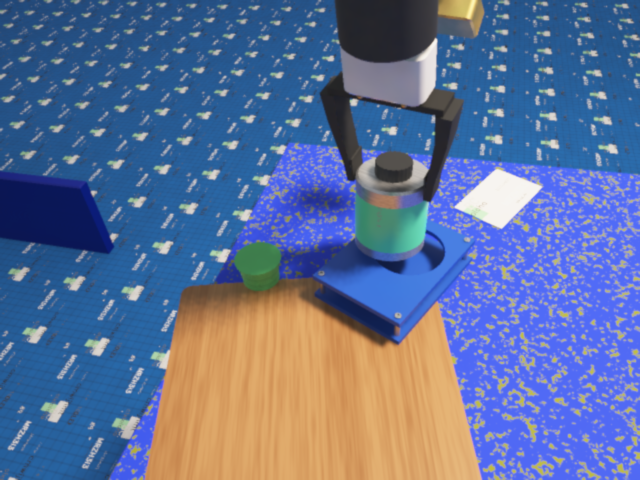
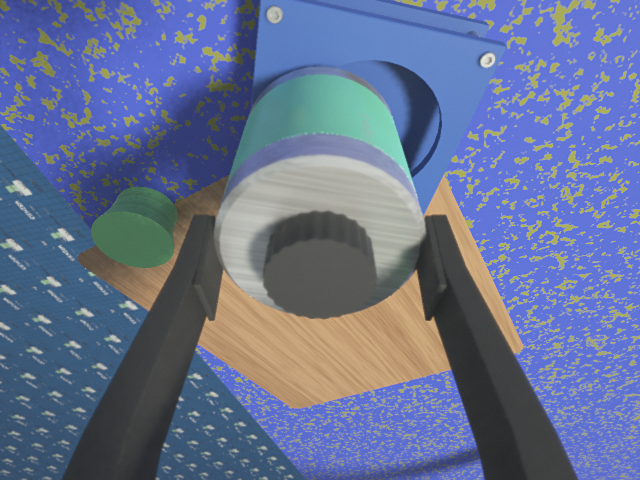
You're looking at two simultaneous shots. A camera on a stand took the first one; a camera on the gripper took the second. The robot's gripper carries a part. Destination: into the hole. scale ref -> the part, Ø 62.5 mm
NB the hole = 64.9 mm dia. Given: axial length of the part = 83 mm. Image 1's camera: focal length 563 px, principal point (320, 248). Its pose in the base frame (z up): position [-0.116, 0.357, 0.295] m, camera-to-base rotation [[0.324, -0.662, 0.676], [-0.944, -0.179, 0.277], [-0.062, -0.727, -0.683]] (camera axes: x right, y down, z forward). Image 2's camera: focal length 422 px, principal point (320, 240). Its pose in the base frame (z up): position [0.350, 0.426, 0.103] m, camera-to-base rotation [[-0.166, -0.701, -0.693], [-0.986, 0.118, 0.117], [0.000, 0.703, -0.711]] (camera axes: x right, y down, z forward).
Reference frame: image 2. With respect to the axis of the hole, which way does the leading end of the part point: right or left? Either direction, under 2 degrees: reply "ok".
ok
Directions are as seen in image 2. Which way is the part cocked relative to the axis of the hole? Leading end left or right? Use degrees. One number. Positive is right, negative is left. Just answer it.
0
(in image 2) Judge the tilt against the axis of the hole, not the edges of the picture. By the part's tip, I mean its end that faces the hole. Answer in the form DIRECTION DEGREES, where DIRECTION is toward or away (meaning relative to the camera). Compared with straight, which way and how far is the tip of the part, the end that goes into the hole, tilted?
away 5
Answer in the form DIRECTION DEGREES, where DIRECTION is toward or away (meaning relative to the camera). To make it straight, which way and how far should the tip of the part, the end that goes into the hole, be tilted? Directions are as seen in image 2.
toward 5
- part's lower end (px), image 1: (389, 240)
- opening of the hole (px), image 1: (408, 249)
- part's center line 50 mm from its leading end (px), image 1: (392, 194)
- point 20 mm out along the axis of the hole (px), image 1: (409, 232)
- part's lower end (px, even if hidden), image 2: (320, 140)
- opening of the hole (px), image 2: (365, 136)
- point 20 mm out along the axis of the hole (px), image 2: (368, 162)
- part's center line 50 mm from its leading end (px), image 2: (320, 210)
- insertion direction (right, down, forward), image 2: [0.00, -0.70, 0.71]
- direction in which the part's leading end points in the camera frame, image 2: [0.00, -0.64, 0.76]
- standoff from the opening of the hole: 4 mm
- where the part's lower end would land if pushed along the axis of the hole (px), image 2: (320, 136)
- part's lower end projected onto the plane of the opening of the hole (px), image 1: (389, 243)
